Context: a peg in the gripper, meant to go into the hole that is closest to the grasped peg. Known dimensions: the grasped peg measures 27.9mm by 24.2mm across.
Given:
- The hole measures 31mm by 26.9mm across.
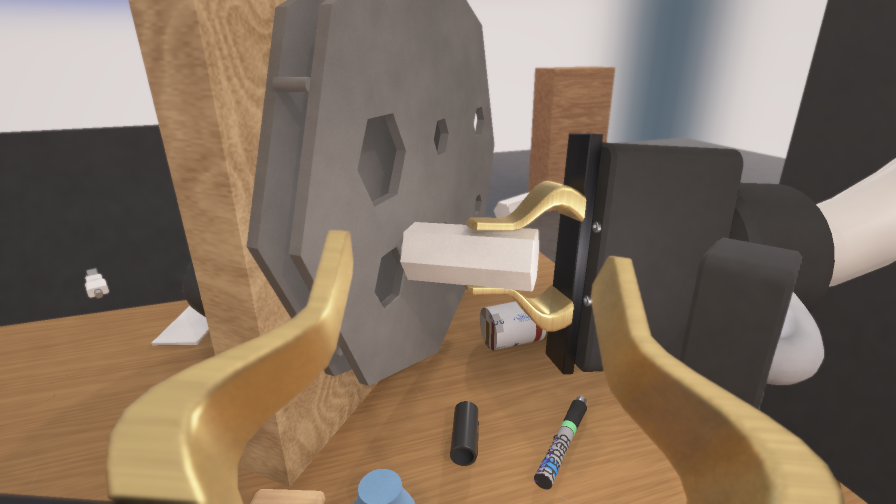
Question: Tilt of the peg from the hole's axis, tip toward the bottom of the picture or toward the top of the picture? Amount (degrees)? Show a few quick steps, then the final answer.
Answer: Tip at [410, 250]
50 mm back along its center line: [514, 258]
If it were straight, that would be at [512, 265]
The difference has a component of 8.1 px toward the top of the picture
At about 2.25 px/mm, that's 8.1 / 2.25 = 3.6 mm
Its tail end leans asin(3.6 / 50) = 4° that way, so its tip points toward the bottom of the picture
Final answer: down, 4°
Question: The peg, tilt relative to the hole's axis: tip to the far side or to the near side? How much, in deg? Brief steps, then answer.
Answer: Tip at [410, 250]
50 mm back along its center line: [514, 258]
If it were straight, that would be at [512, 265]
The difference has a component of 2.0 px to the far side
At about 0.51 px/mm, that's 2.0 / 0.51 = 3.9 mm
Its tail end leans asin(3.9 / 50) = 4° that way, so its tip points to the near side
Final answer: near side, 4°
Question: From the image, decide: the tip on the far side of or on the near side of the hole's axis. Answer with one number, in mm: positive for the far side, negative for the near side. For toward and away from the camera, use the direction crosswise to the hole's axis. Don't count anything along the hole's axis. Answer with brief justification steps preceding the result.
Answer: Tip at [410, 250], hole at [391, 277]
Gap along the axis ≈ 10.0 mm
Pushed straight in, it lands at [391, 247]
Its miss has a component of 4.7 px to the near side
Scale that way ≈ 0.94 px/mm
Offset = 4.7 / 0.94 = 5.0 mm
Final answer: -5.0
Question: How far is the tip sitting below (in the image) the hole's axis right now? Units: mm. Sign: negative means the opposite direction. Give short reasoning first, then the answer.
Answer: Tip at [410, 250], hole at [391, 277]
Gap along the axis ≈ 10.0 mm
Pushed straight in, it lands at [391, 247]
Its miss has a component of 29.5 px toward the top of the picture
Scale that way ≈ 2.05 px/mm
Offset = 29.5 / 2.05 = 14.4 mm
Final answer: -14.4
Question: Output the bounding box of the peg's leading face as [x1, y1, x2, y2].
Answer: [400, 224, 419, 276]
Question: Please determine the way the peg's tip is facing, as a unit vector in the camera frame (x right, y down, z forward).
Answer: [-0.96, -0.07, 0.28]
